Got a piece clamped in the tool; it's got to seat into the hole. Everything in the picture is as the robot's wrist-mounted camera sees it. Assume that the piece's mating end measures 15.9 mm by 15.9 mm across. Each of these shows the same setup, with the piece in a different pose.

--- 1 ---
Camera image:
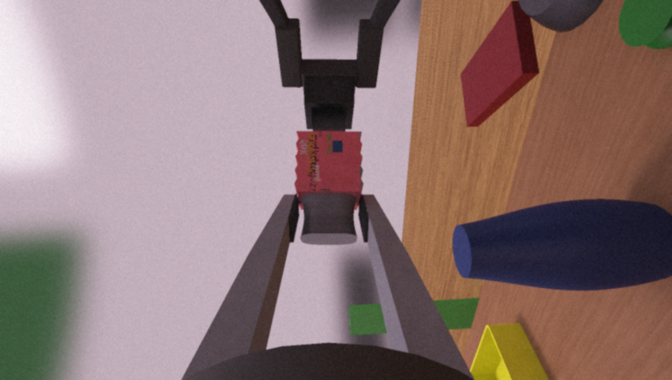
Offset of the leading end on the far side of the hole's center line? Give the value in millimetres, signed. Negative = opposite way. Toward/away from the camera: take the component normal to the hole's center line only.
0.0
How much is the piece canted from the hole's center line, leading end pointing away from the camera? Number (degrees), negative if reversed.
0
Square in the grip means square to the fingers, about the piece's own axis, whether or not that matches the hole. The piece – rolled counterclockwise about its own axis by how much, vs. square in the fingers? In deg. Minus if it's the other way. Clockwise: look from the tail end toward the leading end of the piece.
0
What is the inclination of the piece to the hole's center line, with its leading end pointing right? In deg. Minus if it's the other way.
0
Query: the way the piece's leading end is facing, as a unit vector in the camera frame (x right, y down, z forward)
[0.00, -0.93, 0.37]

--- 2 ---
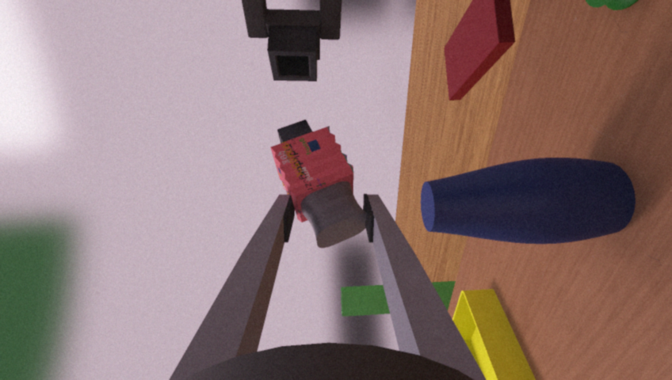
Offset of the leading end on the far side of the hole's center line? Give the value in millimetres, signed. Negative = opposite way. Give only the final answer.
10.4
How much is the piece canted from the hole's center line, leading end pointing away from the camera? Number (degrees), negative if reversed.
16
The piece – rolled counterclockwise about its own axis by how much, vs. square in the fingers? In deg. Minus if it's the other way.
3
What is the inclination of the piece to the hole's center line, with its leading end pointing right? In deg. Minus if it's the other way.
-22
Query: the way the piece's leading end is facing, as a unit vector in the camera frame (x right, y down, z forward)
[-0.41, -0.77, 0.49]

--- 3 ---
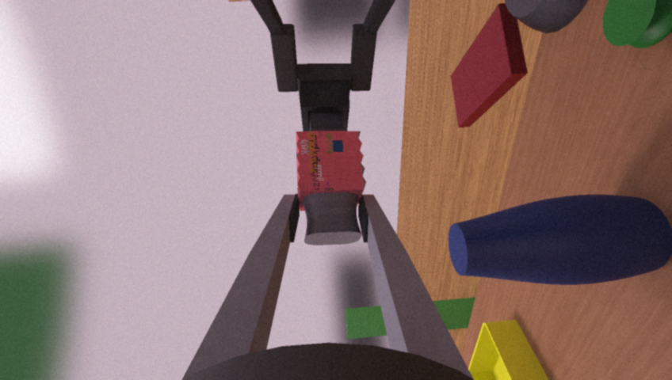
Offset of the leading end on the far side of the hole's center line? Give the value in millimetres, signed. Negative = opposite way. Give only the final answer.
-2.3
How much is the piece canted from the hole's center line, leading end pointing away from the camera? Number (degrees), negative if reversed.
1
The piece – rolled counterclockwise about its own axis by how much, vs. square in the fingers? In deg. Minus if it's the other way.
-4
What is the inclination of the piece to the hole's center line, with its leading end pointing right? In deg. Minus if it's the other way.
-2
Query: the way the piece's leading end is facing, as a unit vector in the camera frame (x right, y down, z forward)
[-0.07, -0.92, 0.39]

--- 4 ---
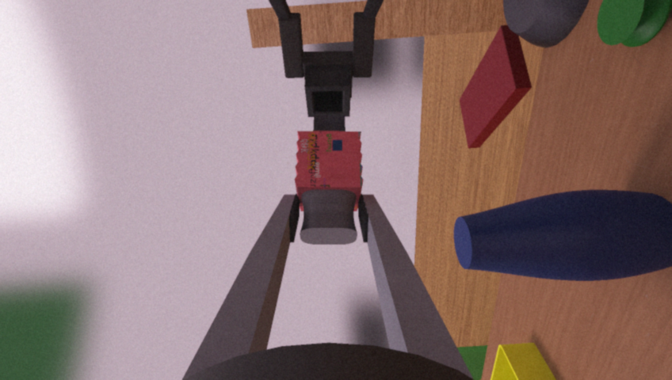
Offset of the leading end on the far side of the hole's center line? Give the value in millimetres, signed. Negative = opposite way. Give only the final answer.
-2.8
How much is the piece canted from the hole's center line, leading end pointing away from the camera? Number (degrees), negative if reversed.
-1
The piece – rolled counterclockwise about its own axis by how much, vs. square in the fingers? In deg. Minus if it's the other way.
0
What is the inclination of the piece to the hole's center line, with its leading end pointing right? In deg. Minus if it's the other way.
0
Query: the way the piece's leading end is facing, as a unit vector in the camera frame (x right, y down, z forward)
[0.00, -0.88, 0.47]

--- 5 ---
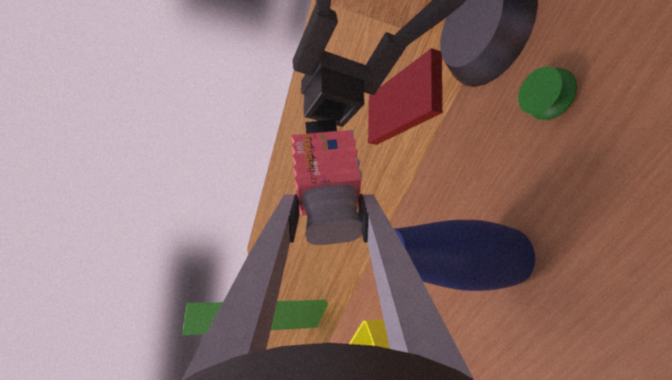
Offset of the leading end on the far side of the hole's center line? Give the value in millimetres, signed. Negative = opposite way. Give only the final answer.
5.0
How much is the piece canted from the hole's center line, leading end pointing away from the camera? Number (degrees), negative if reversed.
13
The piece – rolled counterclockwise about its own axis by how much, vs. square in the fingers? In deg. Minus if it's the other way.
1
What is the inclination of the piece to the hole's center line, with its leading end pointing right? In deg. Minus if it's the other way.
-6
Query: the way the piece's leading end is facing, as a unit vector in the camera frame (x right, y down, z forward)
[-0.12, -0.82, 0.57]

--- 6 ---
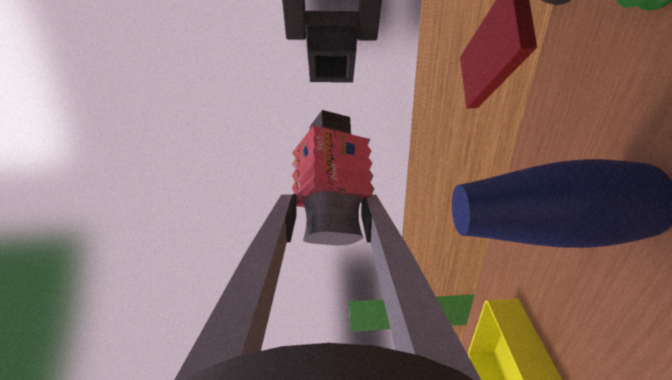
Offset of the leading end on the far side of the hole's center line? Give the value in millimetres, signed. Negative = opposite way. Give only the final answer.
5.2
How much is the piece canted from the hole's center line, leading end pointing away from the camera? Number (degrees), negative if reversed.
1
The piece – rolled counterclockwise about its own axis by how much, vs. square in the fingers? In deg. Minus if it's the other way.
-25
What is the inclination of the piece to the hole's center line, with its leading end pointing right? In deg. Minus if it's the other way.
-2
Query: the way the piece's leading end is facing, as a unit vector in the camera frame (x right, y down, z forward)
[-0.03, -0.92, 0.38]

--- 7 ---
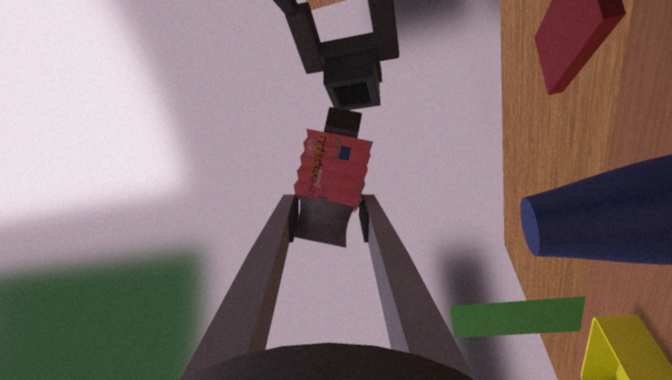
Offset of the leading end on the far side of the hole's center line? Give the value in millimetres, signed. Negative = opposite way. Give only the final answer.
-2.3
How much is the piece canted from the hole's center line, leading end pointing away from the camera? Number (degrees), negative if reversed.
-12
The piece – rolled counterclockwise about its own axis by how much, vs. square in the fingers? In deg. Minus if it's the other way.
1
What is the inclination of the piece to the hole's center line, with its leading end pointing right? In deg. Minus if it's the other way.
12
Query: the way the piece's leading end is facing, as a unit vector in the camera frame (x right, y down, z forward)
[0.20, -0.97, 0.17]

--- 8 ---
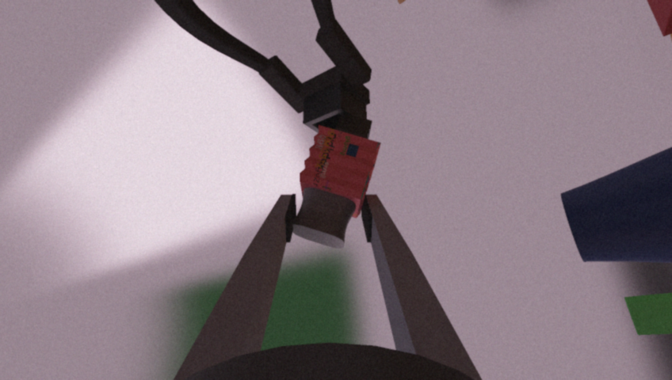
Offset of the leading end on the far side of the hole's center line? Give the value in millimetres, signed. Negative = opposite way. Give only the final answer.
-5.4
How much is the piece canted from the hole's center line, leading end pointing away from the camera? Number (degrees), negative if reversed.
2
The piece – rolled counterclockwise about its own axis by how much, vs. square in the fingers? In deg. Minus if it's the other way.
0
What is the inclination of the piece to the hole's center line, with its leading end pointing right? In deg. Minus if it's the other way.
18
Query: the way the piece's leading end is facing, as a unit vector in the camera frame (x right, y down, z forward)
[0.30, -0.88, 0.38]
